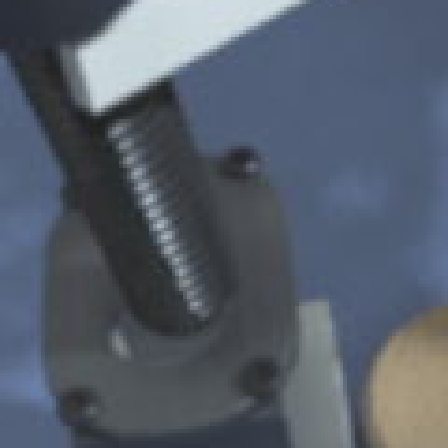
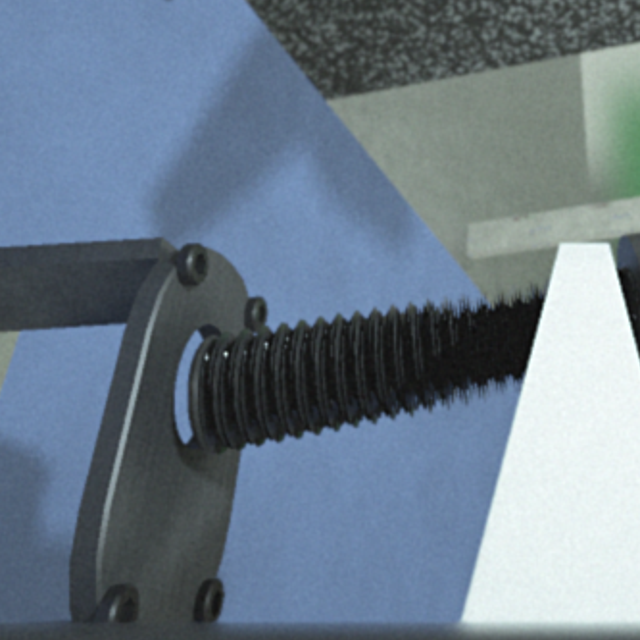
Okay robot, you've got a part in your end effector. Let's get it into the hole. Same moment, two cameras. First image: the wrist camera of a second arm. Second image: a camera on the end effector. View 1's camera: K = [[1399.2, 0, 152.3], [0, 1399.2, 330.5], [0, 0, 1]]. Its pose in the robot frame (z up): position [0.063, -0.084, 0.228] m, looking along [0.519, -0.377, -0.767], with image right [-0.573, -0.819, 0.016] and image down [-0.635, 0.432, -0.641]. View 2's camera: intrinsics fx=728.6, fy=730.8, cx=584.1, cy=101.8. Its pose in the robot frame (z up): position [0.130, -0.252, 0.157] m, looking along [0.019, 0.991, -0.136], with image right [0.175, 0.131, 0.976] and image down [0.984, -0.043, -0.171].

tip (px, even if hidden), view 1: (185, 291)
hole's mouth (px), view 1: (167, 316)
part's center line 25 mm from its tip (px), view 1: (137, 179)
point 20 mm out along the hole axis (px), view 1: (134, 216)
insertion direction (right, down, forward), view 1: [0.22, 0.62, 0.75]
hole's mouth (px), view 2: (204, 384)
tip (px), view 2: (208, 394)
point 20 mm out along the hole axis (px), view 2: (346, 374)
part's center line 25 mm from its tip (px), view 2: (393, 361)
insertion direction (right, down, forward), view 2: [-1.00, 0.05, -0.06]
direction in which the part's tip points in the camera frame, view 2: [-0.98, 0.13, -0.15]
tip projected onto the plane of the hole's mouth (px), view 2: (191, 395)
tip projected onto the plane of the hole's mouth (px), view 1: (188, 302)
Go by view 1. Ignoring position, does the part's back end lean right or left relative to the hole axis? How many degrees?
3 degrees left
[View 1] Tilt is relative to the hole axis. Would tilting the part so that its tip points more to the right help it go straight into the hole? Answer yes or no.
no
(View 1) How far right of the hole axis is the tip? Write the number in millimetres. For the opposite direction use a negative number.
+3.4
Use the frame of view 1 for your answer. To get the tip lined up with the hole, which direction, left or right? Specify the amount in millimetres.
3.4 mm left
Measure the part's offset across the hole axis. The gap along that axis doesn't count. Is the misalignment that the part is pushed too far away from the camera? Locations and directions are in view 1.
Yes
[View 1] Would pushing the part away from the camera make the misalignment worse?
Yes
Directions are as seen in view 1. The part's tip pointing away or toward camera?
away
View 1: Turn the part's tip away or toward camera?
toward
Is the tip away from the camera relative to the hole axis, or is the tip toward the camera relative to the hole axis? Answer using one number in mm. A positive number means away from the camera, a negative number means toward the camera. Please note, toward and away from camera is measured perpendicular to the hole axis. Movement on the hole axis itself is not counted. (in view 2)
-3.4
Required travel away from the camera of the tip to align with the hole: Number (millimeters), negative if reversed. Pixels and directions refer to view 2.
+3.4
